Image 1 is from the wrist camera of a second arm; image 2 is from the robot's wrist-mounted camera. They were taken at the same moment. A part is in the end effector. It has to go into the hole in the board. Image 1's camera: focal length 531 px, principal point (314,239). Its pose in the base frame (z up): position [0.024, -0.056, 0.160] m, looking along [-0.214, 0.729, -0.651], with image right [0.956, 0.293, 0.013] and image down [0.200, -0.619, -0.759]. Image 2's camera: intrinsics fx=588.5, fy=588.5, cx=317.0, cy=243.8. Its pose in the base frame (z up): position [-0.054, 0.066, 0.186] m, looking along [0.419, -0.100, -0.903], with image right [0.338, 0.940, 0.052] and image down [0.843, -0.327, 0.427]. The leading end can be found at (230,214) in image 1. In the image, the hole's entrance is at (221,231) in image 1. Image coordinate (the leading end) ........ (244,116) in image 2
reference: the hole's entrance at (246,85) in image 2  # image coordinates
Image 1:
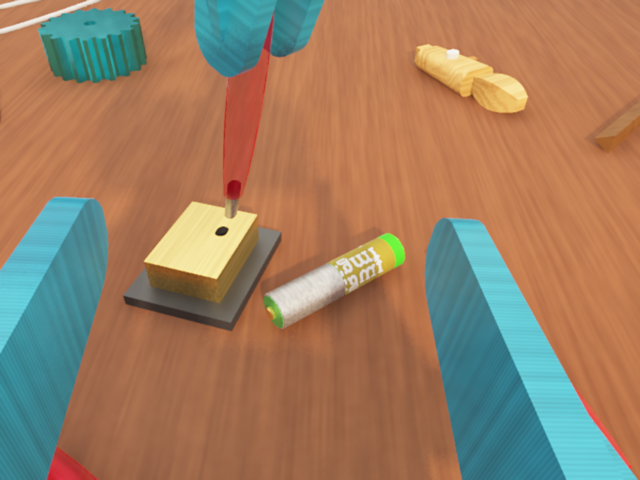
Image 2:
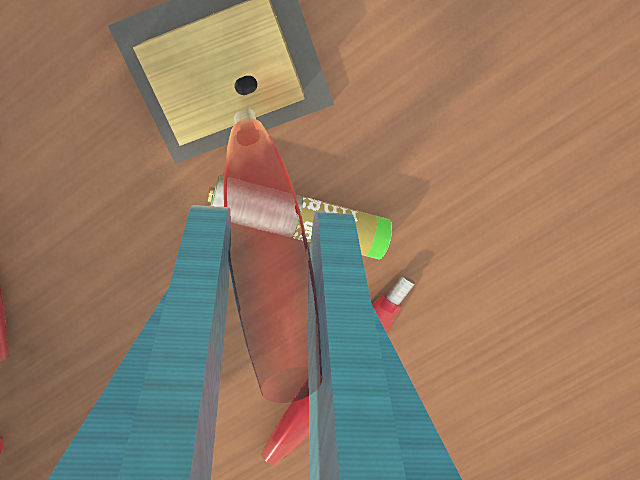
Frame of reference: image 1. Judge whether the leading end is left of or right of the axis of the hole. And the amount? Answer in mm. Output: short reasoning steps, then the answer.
Leading end at (230,214), hole at (221,231)
Gap along the axis ≈ 8.4 mm
Pushed straight in, it lands at (233,237)
Its miss has a component of 10.7 px right
Scale that way ≈ 3.48 px/mm
Offset = 10.7 / 3.48 = 3.1 mm
=> Right, 3.1 mm
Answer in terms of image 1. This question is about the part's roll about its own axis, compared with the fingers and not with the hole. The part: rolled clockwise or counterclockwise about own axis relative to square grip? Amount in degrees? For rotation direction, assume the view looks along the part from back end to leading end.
Counterclockwise, 20°
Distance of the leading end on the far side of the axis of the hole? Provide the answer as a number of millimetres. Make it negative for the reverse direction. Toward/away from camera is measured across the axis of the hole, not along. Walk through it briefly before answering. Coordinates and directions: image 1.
Leading end at (230,214), hole at (221,231)
Gap along the axis ≈ 8.4 mm
Pushed straight in, it lands at (233,237)
Its miss has a component of 7.6 px toward the camera
Scale that way ≈ 2.19 px/mm
Offset = 7.6 / 2.19 = 3.5 mm
=> -3.5
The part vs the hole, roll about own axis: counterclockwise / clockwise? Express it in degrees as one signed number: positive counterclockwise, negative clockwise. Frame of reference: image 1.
-4
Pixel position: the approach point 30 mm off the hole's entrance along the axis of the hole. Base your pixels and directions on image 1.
(210,141)
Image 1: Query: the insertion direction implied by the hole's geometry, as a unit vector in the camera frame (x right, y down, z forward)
[-0.01, 0.76, 0.65]
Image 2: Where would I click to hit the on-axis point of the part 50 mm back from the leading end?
(269,258)
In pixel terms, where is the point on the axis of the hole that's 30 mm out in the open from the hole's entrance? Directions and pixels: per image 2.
(235,119)
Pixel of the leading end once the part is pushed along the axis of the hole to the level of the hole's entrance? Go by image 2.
(247,107)
